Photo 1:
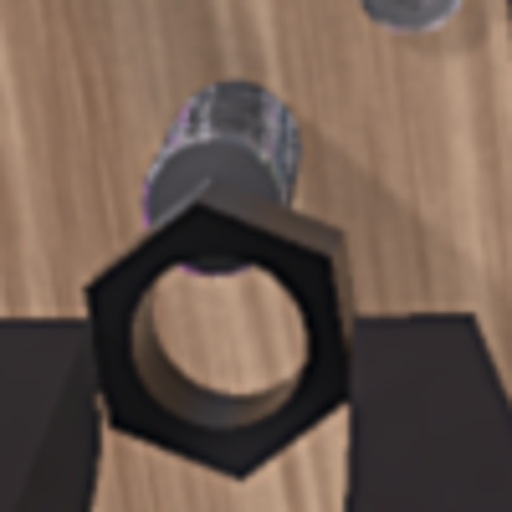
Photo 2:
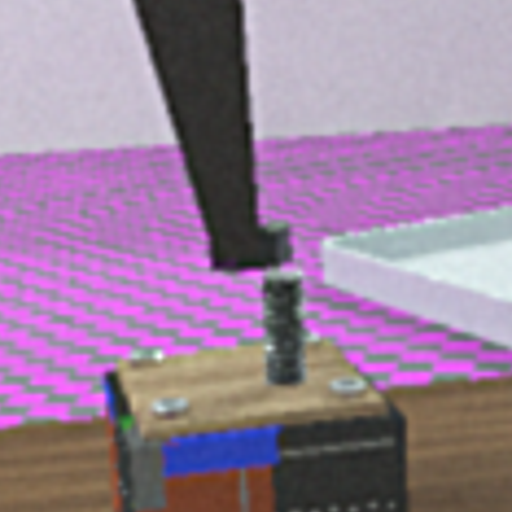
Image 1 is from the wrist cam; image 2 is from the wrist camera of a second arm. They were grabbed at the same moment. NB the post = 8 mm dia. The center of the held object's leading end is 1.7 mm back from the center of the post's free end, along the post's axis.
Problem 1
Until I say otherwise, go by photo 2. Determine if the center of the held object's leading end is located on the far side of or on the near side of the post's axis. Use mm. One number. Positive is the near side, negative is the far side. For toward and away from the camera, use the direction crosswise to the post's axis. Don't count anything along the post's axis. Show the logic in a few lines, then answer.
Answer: Leading end at (251, 267), post at (281, 273)
Gap along the axis ≈ 1.7 mm
Pushed straight on, it lands at (251, 277)
Its miss has a component of 1.6 px to the near side
Scale that way ≈ 1.19 px/mm
Offset = 1.6 / 1.19 = 1.3 mm
=> 1.3
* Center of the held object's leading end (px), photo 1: (236, 313)
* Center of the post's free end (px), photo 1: (214, 207)
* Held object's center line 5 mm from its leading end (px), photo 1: (223, 335)
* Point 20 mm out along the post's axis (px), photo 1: (187, 289)
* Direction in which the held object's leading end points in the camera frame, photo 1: [0.07, -0.29, 0.95]
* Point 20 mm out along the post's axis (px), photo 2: (277, 157)
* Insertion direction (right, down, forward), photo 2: [0.10, 0.92, 0.38]
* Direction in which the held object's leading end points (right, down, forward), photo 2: [0.10, 0.95, 0.30]
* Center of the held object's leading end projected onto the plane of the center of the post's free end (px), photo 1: (238, 305)
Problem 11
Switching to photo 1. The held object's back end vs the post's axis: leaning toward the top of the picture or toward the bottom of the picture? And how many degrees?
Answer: 0°
